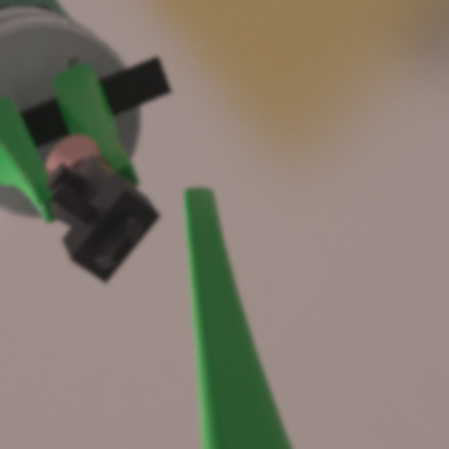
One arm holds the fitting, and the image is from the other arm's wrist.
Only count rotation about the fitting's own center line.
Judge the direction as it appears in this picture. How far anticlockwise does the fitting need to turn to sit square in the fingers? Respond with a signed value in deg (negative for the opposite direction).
-31
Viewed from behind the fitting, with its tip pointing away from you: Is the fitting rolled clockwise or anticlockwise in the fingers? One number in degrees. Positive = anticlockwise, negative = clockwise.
-31
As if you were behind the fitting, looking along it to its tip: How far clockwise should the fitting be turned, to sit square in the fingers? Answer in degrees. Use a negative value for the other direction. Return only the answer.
-31
